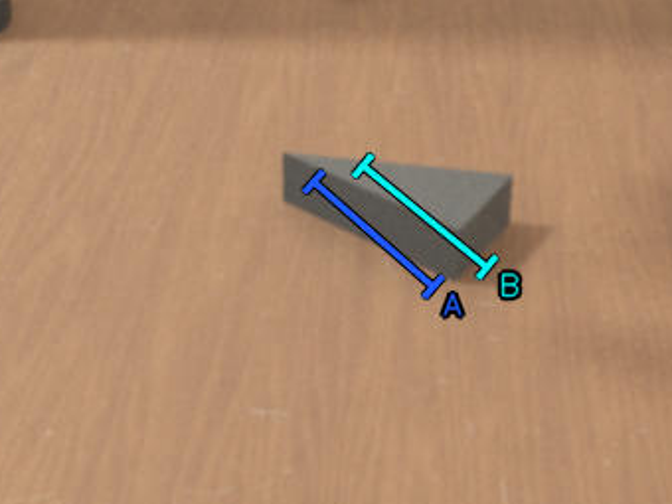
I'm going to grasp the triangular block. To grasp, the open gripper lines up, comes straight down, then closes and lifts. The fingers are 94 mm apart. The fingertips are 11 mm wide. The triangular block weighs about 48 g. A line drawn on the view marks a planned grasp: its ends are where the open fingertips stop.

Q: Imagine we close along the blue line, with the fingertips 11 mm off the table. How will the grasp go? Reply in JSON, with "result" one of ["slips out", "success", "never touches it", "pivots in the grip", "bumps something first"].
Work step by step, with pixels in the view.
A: Open fingertips: [313, 181] and [433, 286]
Way in: a finger hits the triangular block at [298, 153].
Answer: {"result": "bumps something first"}
